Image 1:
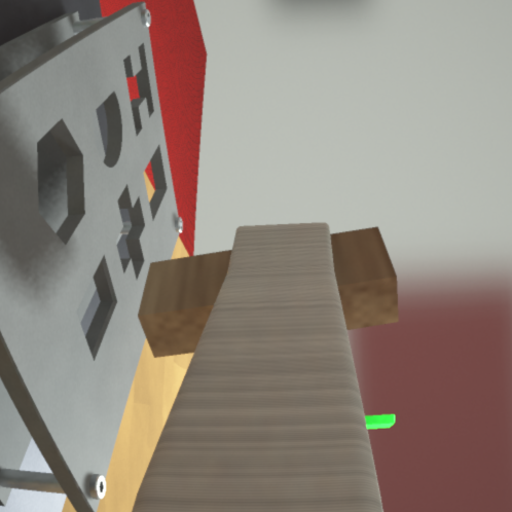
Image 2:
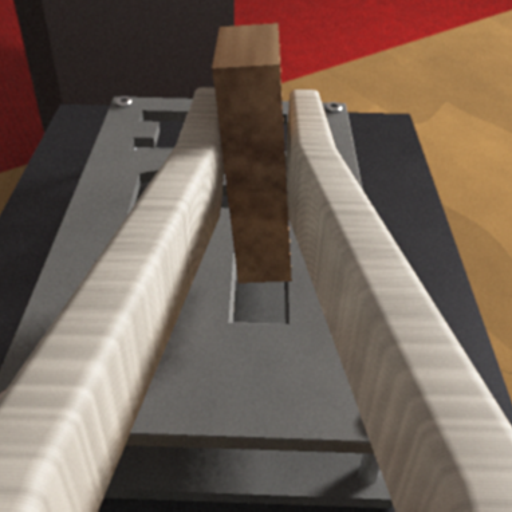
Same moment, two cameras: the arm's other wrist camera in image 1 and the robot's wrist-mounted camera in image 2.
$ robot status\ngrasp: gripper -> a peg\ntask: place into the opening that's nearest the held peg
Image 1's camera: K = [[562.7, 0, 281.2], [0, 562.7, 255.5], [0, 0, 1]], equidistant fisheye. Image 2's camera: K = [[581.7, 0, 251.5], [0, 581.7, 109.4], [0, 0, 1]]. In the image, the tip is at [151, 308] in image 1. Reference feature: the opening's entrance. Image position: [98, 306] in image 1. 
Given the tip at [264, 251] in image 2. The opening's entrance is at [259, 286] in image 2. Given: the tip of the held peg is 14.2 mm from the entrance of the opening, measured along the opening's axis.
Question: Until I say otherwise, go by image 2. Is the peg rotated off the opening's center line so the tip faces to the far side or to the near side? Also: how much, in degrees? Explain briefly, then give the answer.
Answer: Tip at [264, 251]
50 mm back along its center line: [250, 81]
If it were straight, that would be at [271, 88]
The difference has a component of 8.3 px to the far side
At about 2.41 px/mm, that's 8.3 / 2.41 = 3.4 mm
Its back end leans asin(3.4 / 50) = 4° that way, so its tip points to the near side
Final answer: Near side, 4°
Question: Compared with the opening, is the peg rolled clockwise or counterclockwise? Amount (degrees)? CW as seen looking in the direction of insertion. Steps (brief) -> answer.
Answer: Across its tip, its midline runs from [239, 252] to [290, 250]
Matched to the opening, that would run from [239, 252] to [290, 250]
So it's rolled about 0°
Final answer: 0°
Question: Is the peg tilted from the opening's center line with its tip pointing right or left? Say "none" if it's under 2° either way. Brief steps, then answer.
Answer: Tip at [264, 251]
50 mm back along its center line: [250, 81]
If it were straight, that would be at [271, 88]
The difference has a component of 20.9 px left
At about 4.62 px/mm, that's 20.9 / 4.62 = 4.5 mm
Its back end leans asin(4.5 / 50) = 5° that way, so its tip points right
Final answer: Right
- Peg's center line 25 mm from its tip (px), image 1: [250, 294]
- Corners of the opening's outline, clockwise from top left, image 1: [104, 258], [116, 301], [94, 356], [78, 312]
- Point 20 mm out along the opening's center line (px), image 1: [174, 304]
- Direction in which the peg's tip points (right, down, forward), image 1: [-0.99, 0.16, 0.04]
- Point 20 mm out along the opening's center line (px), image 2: [261, 234]
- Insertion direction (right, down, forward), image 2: [-0.01, 0.83, 0.56]
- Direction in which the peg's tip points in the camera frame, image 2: [0.07, 0.87, 0.49]
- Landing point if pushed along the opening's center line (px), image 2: [263, 287]
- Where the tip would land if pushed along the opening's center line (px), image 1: [99, 309]
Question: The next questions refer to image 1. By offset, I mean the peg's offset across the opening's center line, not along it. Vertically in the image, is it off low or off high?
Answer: Low
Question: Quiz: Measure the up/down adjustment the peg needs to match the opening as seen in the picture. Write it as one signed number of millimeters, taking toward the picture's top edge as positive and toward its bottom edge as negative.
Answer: +1.0 mm
